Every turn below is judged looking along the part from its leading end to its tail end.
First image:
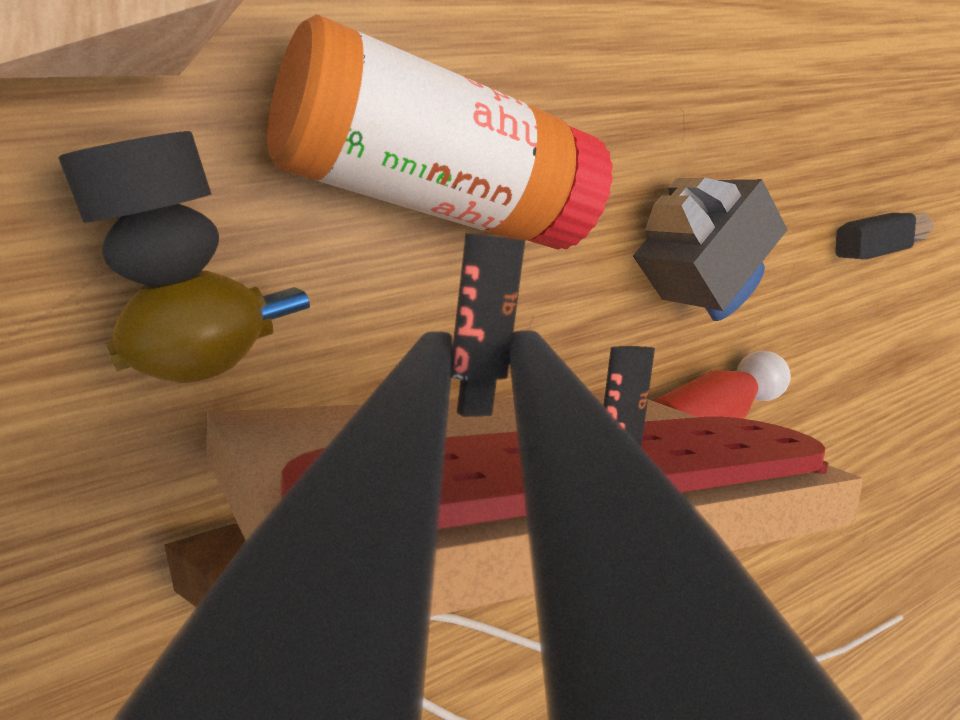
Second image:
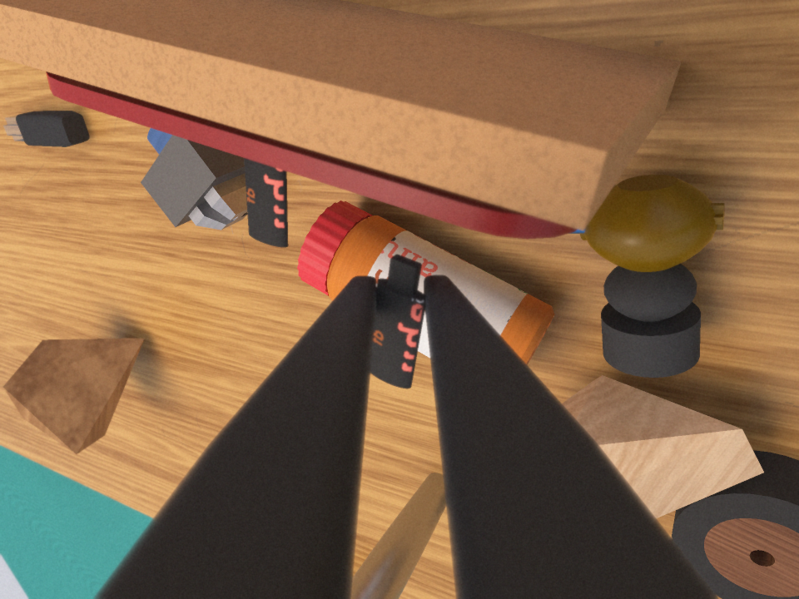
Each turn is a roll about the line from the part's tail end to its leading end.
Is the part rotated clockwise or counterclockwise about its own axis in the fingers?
clockwise
